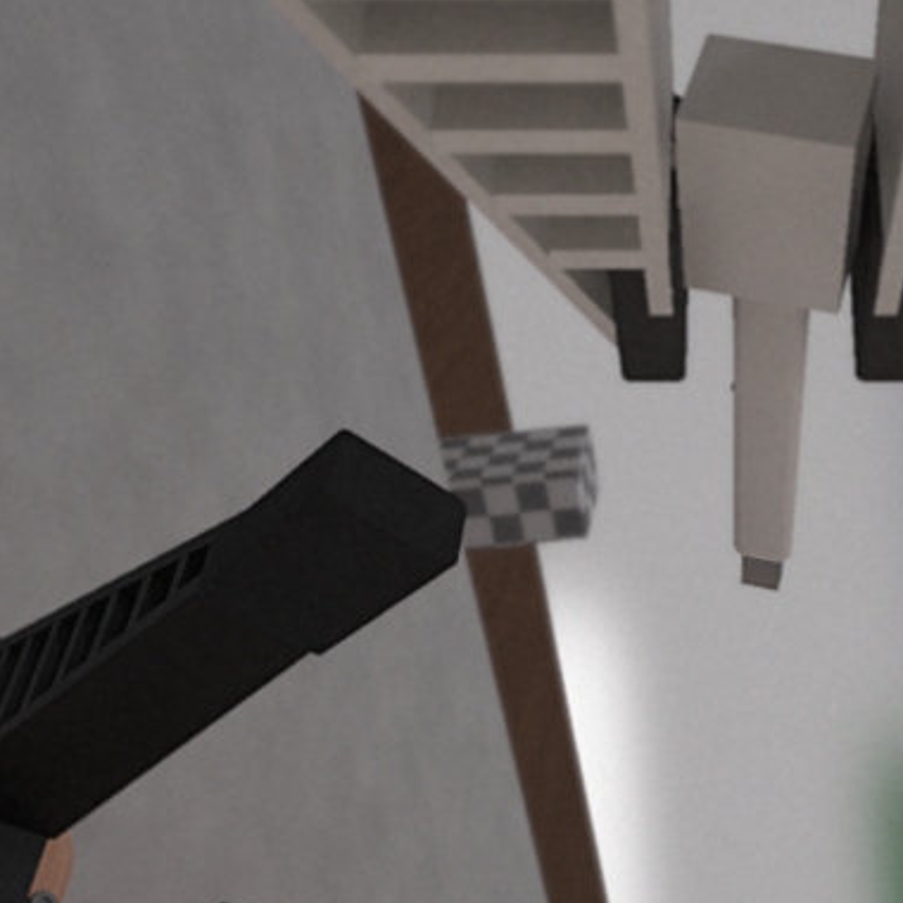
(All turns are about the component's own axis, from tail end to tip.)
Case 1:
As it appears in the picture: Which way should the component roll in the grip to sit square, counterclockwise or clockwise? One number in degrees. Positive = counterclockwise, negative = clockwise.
+13
